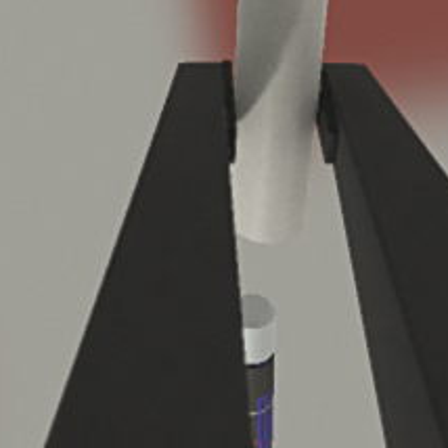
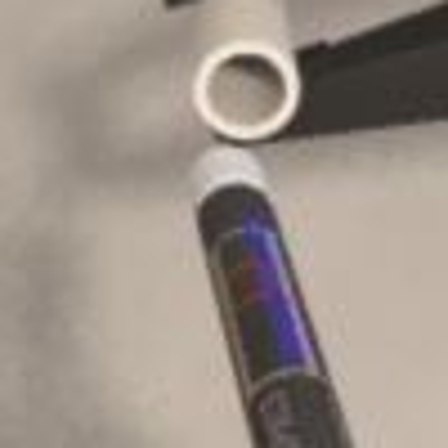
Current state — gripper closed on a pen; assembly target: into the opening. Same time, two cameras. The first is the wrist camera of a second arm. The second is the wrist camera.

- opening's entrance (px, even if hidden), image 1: (267, 214)
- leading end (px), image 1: (252, 306)
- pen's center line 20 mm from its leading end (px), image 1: (251, 398)
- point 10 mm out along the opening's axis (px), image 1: (263, 265)
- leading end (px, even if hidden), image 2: (223, 176)
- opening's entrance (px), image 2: (246, 90)
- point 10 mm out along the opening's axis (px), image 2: (251, 126)
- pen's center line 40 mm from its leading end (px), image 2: (284, 383)
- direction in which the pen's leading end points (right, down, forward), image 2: [-0.17, -0.47, 0.87]
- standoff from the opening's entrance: 22 mm
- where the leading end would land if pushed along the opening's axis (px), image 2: (216, 92)
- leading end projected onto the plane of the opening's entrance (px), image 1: (259, 199)

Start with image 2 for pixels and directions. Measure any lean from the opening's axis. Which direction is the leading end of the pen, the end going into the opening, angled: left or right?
left

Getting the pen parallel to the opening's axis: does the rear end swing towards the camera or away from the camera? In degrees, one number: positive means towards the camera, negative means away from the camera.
1

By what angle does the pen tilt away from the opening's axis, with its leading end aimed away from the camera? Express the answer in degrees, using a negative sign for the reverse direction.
-1
